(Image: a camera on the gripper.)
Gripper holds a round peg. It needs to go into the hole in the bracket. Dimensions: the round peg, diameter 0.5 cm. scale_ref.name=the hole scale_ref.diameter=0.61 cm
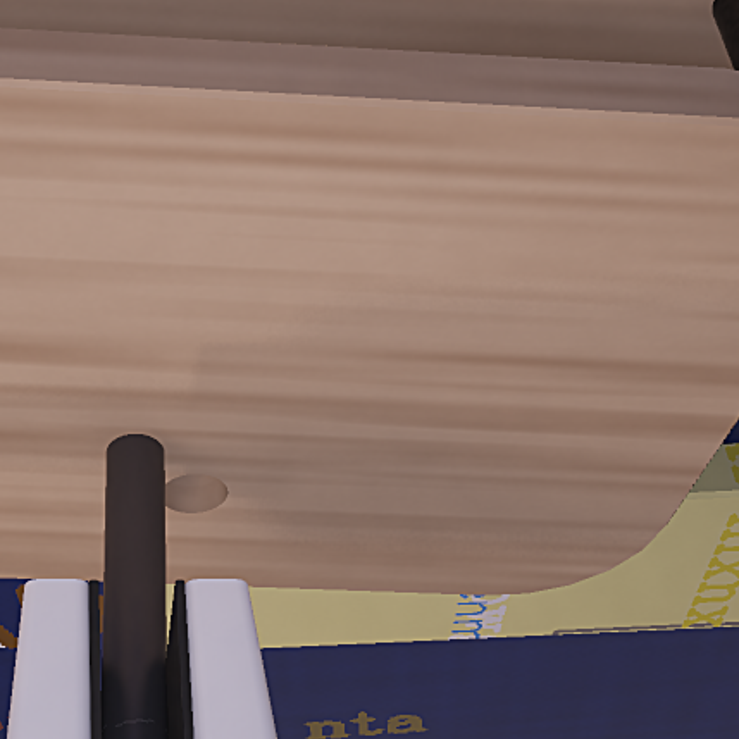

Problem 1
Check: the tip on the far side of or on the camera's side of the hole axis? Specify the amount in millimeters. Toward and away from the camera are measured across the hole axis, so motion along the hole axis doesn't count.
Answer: 7.1 mm to the camera's side
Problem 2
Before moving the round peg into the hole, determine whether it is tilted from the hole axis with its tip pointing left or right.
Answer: right
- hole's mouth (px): (193, 494)
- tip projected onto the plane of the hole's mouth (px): (135, 449)
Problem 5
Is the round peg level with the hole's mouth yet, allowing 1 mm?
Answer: yes
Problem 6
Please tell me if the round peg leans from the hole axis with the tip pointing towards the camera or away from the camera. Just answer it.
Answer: away
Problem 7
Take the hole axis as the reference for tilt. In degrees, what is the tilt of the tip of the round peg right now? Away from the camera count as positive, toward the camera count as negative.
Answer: +4.7°
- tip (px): (135, 453)
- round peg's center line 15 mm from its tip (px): (134, 596)
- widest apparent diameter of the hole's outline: 69 px
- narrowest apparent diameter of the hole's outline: 39 px
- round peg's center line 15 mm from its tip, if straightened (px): (141, 604)
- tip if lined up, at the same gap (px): (193, 497)
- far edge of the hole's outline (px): (194, 513)
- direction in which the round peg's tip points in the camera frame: [0.04, -0.75, 0.66]
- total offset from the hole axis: 8.6 mm
